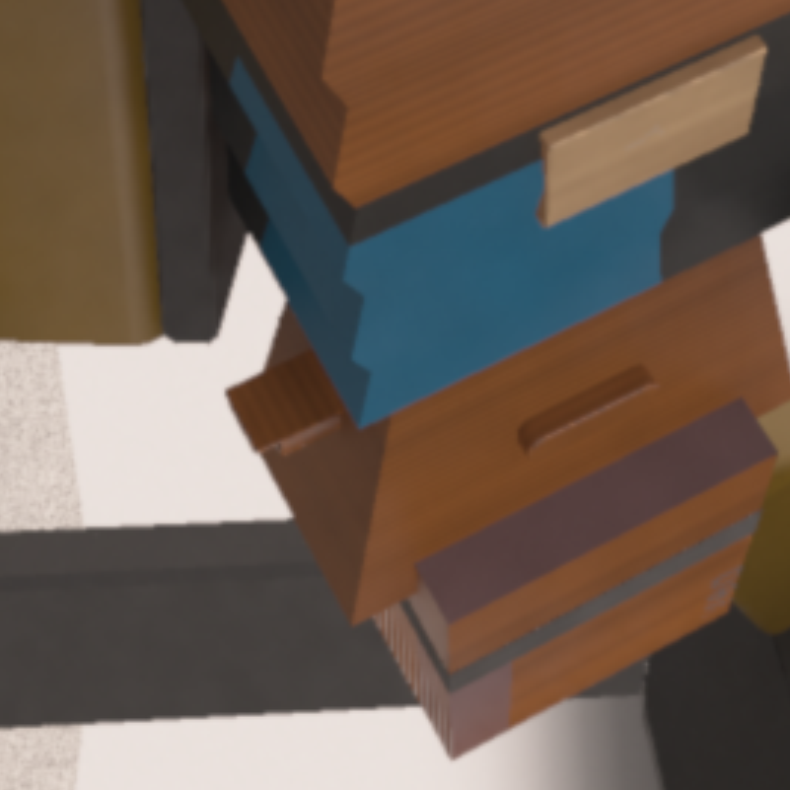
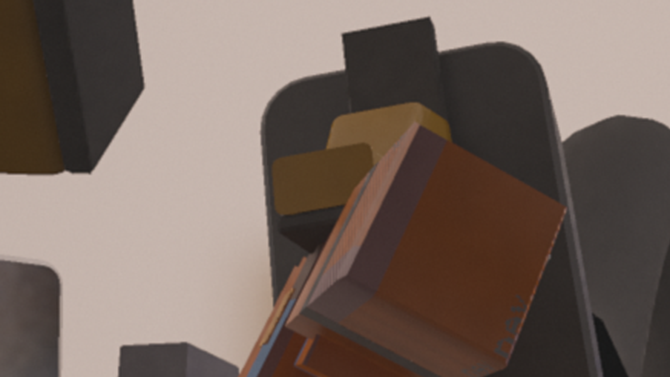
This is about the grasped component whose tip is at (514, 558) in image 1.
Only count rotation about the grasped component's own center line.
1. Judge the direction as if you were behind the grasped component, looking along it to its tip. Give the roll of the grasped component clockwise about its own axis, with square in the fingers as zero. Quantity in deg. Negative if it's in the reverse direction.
-31
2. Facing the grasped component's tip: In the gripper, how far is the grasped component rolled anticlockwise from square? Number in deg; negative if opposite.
-31
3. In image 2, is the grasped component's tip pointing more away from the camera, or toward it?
Toward
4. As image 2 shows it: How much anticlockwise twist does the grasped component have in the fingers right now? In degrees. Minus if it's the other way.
-31
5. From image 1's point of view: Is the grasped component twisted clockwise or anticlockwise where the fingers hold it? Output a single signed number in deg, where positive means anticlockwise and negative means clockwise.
31
